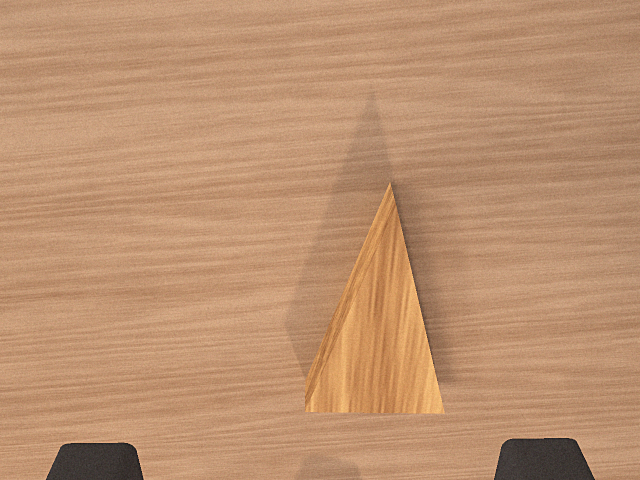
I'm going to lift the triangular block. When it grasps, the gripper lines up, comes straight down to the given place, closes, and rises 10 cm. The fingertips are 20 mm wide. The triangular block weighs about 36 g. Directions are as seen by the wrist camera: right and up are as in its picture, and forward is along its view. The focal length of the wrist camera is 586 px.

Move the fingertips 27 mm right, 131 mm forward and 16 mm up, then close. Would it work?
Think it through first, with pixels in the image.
Open fingertips: (308, 306) and (465, 304)
Their height above the table: 9 mm
Way in: clear.
The fingers overlap it by 11 mm from their tips.
Width at the pads: 34 mm
Once gripped, the pads press on it about 15° from head-on.
Weight: about 36 g
Center of mass: (378, 338), 16 mm horizontally from the middle of where it's gripped
The pads can hold that.
Answer: Yes.

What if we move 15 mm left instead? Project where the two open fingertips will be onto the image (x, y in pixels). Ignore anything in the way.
(61, 477) and (411, 473)

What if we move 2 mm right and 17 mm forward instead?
(177, 444) and (478, 441)
